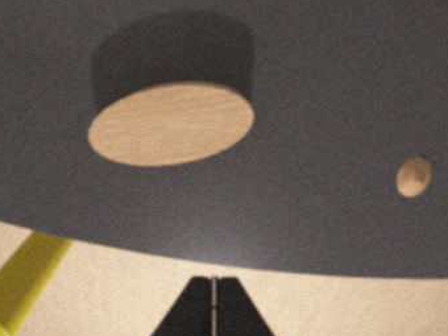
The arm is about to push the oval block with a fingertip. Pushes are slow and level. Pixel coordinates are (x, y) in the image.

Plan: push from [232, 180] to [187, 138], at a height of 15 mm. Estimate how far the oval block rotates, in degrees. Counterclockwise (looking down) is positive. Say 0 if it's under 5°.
0
